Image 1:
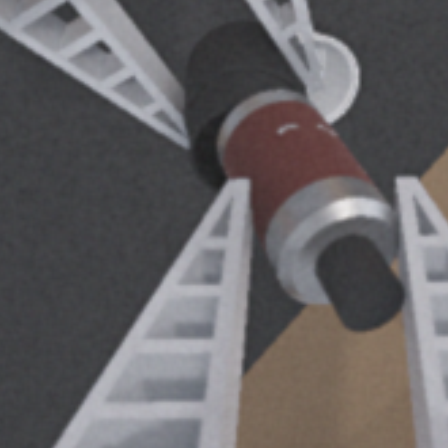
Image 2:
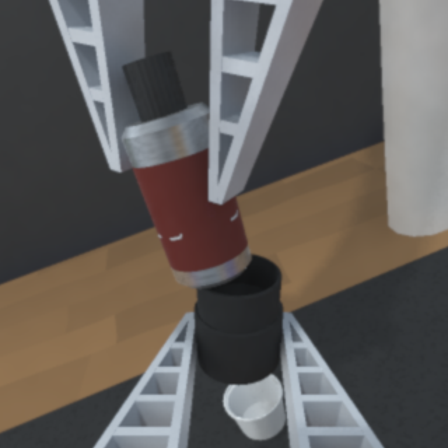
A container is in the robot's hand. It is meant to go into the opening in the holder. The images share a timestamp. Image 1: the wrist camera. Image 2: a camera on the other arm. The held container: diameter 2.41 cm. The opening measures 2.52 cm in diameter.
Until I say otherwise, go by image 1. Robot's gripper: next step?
Swing the container's tail end 15 degrees to the left and 2 degrees further from the camera, pivoting on its leading end. Move the container 5 mm to the left and 7 mm further from the camera. Then slide it straight in.

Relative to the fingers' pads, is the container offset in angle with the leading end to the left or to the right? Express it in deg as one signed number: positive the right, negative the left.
-21

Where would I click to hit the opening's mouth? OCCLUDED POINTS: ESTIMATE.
(249, 153)

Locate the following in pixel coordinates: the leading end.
(268, 135)

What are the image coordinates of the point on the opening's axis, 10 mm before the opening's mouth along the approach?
(250, 180)

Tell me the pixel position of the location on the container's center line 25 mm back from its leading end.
(308, 199)

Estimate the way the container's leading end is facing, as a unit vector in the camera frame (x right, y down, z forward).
[-0.35, -0.57, 0.74]

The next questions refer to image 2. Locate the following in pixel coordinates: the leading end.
(214, 271)

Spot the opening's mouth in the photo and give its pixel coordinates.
(238, 273)

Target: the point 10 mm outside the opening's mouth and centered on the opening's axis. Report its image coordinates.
(238, 244)

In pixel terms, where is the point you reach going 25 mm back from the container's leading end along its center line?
(189, 191)

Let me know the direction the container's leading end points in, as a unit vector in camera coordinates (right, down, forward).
[0.25, 0.81, 0.53]

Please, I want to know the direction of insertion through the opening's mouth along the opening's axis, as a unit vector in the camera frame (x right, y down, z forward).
[0.00, 0.78, 0.63]

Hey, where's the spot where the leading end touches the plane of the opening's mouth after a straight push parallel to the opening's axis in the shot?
(215, 279)

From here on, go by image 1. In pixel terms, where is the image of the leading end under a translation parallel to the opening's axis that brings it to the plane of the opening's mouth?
(267, 127)

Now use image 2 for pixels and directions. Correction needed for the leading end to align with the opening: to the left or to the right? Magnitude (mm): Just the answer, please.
7 mm right

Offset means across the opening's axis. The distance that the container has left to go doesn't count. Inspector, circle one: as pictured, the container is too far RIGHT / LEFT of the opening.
Left
